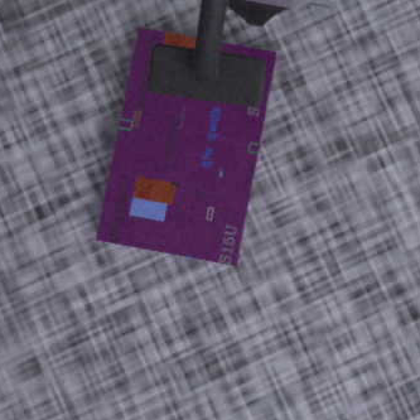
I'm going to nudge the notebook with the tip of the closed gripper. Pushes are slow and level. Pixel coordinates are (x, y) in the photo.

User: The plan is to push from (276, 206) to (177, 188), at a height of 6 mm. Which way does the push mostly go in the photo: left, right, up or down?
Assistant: left

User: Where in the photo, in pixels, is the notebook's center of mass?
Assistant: (187, 146)

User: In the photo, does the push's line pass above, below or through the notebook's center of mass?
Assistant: Below it

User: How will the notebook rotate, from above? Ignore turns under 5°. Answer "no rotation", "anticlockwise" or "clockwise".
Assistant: clockwise
